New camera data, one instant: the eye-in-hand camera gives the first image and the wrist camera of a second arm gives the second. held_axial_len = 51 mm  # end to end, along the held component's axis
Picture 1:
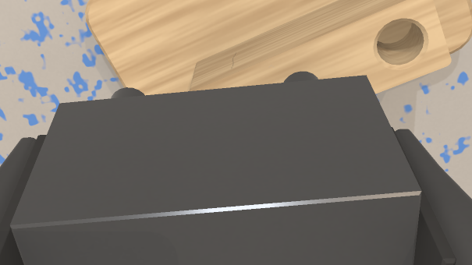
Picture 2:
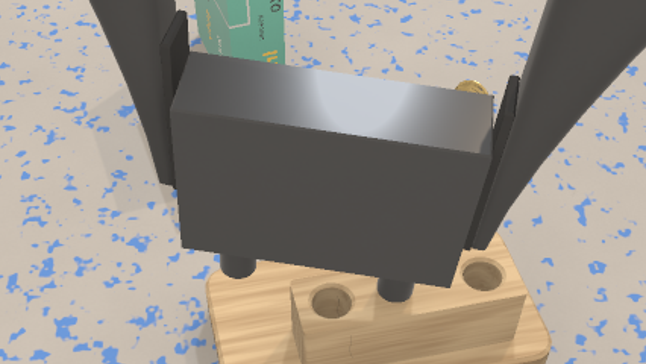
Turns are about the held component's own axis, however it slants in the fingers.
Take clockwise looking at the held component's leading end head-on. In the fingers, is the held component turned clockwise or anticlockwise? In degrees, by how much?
clockwise, 4°
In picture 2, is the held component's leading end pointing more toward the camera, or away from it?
away
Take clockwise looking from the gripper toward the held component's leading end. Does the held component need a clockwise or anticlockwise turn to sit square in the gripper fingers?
clockwise
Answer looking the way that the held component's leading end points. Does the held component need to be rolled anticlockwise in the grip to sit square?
no
